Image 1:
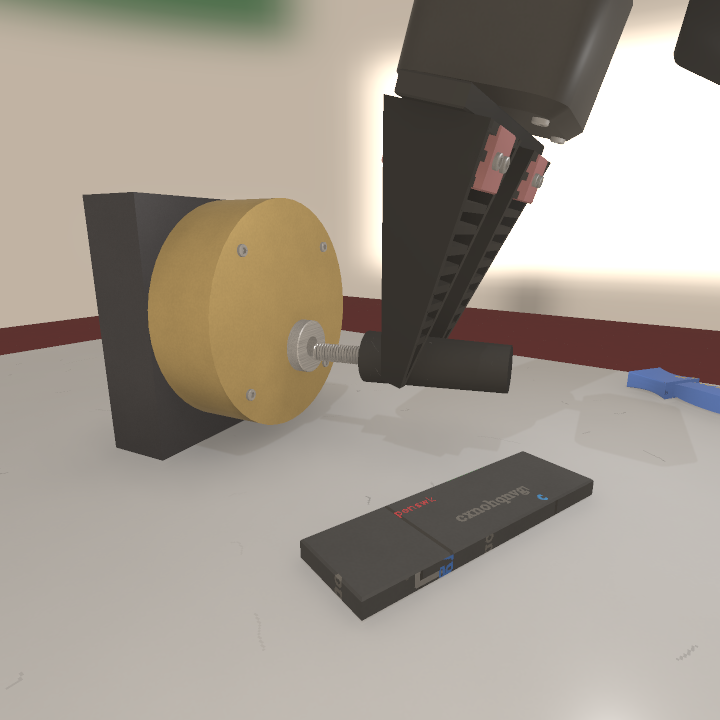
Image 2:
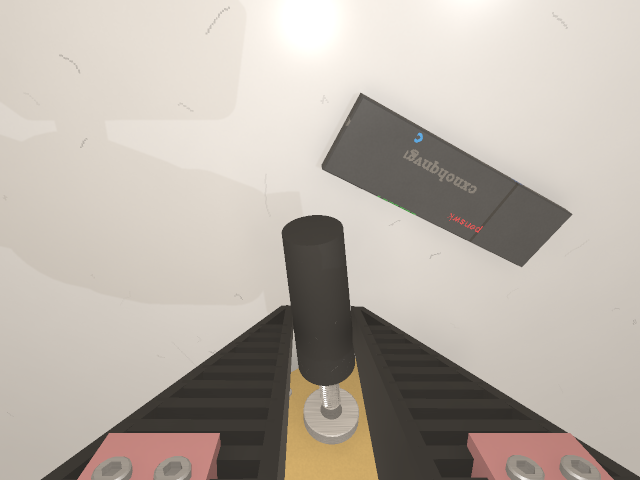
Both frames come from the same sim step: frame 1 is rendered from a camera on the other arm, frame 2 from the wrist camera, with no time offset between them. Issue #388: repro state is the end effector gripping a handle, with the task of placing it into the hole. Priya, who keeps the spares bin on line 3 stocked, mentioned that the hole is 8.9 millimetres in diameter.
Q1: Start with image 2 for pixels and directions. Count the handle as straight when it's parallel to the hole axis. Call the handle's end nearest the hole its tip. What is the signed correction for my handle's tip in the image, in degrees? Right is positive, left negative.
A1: -5°
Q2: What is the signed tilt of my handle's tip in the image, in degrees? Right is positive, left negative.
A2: 5°
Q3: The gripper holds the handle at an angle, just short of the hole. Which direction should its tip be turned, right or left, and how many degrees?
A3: Left, 5 degrees
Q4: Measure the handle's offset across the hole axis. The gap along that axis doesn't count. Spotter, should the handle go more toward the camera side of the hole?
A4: Yes
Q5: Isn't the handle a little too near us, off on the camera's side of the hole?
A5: No
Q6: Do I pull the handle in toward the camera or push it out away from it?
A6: Pull it in toward the camera, 2 mm.
